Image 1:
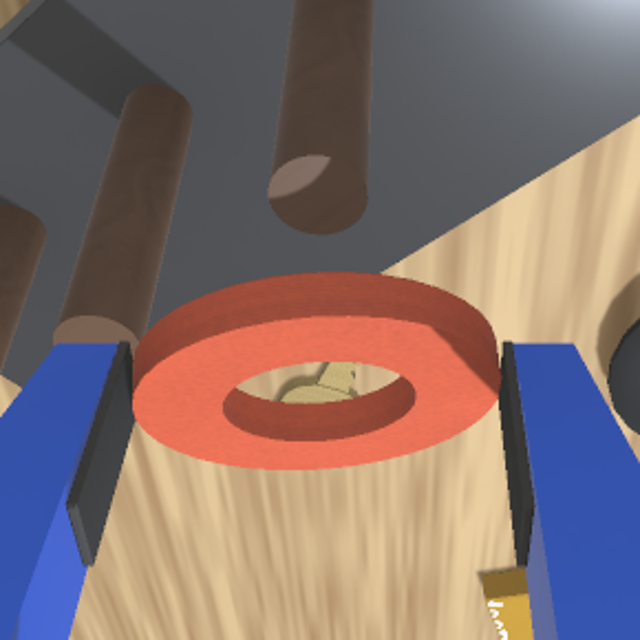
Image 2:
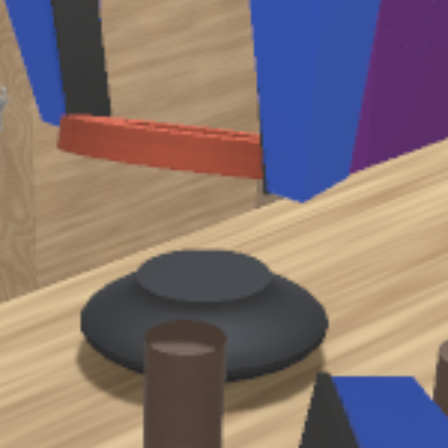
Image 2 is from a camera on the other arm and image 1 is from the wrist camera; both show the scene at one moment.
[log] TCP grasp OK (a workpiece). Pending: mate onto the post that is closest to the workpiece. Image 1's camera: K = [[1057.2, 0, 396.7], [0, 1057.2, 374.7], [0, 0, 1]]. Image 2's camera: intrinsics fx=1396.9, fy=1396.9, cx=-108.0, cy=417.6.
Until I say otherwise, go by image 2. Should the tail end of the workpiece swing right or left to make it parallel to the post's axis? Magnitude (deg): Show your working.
Leading end at (188, 163)
10 mm back along its center line: (199, 98)
If it were straight, that would be at (190, 100)
The difference has a component of 8.7 px right
At about 6.66 px/mm, that's 8.7 / 6.66 = 1.3 mm
Its tail end leans asin(1.3 / 10) = 7° that way, so its leading end points left
Final answer: Left, 7°
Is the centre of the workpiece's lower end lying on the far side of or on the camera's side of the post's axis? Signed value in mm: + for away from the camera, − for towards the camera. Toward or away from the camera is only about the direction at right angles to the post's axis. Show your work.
Image 2: leading end at (188, 163), post at (185, 337)
Image 1: leading end at (317, 363), post at (318, 196)
Let g be the gap along the axis, d the offset away from image 2's camera, and s the offset to the right in image 2
s ≈ -0.2 mm
In image 2 it looks 27.1 mm out along the axis: 0.9 g + 0.44 d = 27.1
In image 1 it looks 1.5 mm across the axis (right is positive): 0.78 d - 0.62 s = 1.5
Solving: g = 29.2 mm, d = 1.8 mm
Final answer: +1.8
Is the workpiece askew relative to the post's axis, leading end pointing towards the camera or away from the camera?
Towards
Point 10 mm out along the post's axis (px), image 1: (314, 246)
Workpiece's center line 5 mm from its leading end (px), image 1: (320, 403)
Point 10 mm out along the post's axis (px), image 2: (186, 281)
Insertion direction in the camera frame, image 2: [0.08, 0.87, 0.48]
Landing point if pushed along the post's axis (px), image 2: (184, 332)
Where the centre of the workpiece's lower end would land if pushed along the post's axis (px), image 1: (328, 203)
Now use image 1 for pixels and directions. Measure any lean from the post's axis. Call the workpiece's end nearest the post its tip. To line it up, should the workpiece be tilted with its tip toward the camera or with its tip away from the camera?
Tilt it 16° with its tip away from the camera.
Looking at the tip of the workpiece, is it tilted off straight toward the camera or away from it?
Toward
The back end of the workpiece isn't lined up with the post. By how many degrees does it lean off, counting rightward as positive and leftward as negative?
+7°
